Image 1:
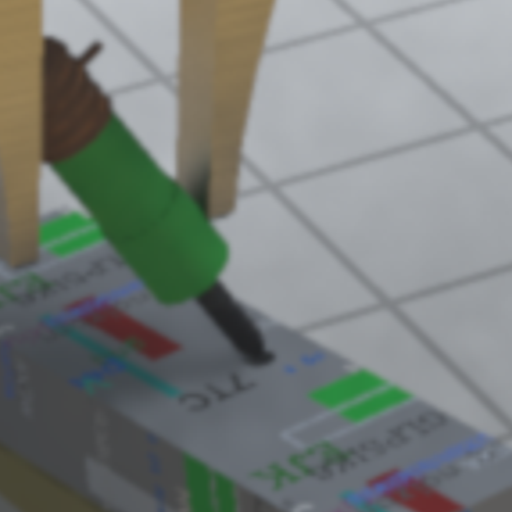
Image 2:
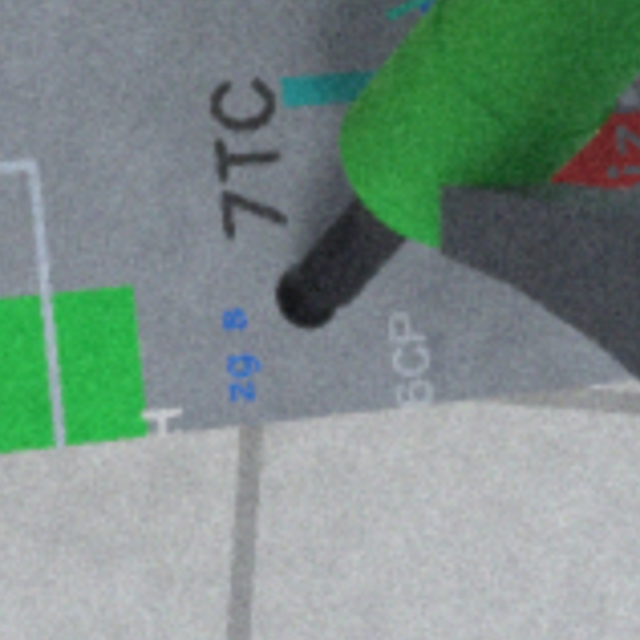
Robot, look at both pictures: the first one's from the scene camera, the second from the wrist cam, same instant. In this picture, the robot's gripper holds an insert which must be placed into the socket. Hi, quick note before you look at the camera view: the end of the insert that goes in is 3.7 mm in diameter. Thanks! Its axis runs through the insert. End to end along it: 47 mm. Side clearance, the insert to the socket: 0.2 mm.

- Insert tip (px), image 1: (258, 351)
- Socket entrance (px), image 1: (258, 358)
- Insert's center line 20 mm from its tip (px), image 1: (162, 235)
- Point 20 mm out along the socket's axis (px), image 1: (244, 203)
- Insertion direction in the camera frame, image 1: [0.10, 0.88, 0.46]
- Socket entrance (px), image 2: (308, 294)
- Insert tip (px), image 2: (313, 295)
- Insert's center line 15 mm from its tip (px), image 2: (435, 156)
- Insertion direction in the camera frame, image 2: [-0.24, 0.13, 0.96]
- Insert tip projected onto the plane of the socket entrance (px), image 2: (308, 295)
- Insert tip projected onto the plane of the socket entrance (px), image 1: (259, 358)

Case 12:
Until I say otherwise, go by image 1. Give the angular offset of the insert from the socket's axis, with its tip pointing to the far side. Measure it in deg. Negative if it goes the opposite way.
+8

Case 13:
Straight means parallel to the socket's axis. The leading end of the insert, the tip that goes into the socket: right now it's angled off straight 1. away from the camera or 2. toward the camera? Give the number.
1

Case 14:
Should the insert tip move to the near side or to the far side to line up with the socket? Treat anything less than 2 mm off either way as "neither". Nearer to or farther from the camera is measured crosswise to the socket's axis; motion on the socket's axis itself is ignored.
neither

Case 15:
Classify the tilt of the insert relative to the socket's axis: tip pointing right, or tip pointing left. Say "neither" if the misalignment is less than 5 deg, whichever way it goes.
Right

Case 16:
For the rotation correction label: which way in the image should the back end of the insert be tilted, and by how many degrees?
Right, 29°
